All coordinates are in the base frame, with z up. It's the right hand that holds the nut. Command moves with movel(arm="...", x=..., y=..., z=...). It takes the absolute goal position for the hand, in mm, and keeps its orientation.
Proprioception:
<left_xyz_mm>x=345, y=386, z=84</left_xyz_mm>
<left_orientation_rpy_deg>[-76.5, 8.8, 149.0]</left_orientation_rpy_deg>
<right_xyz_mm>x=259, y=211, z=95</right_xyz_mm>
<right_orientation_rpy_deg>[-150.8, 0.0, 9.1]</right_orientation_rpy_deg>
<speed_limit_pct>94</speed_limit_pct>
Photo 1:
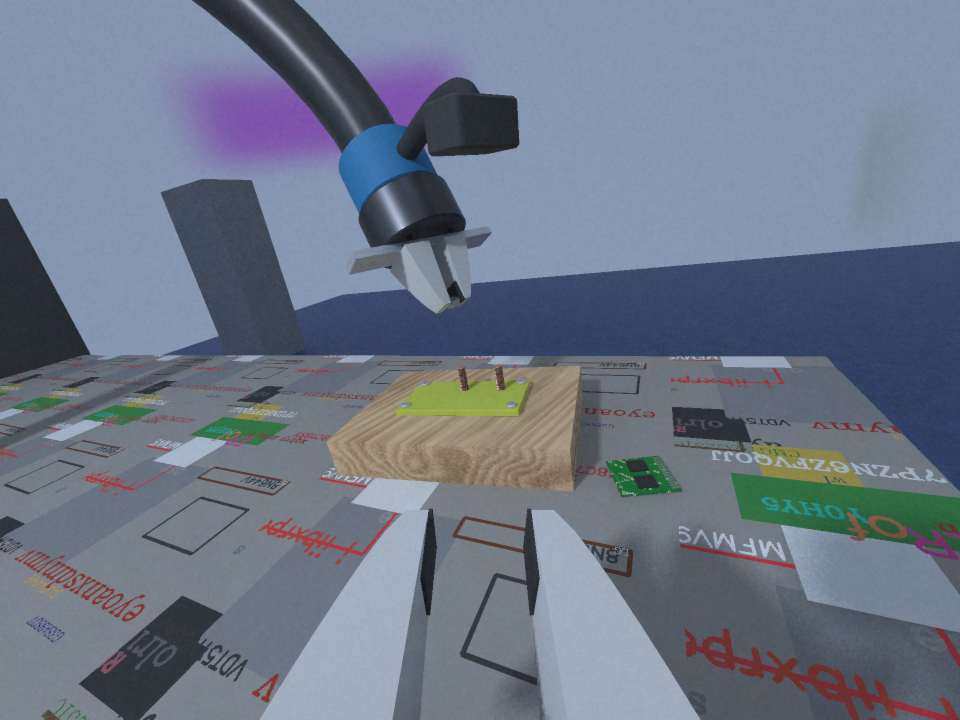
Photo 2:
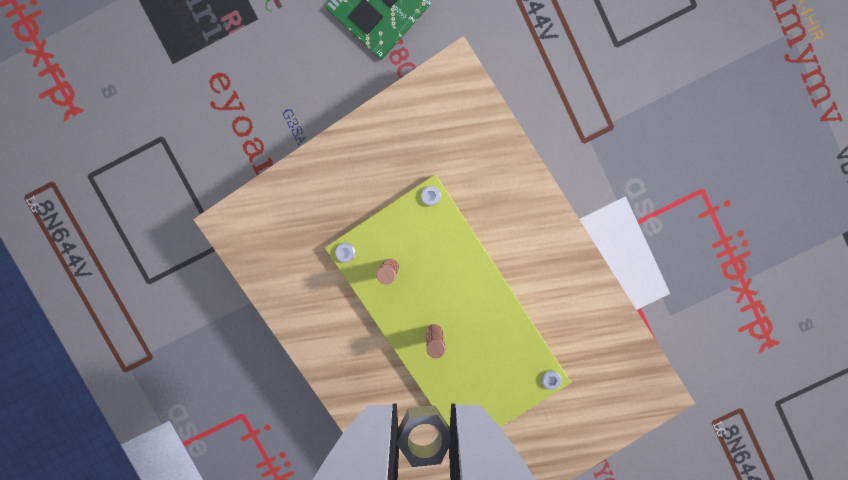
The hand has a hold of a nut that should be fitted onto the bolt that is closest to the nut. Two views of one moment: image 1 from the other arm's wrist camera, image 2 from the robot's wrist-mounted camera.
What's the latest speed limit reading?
94%

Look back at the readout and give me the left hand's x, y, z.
x=345, y=386, z=84
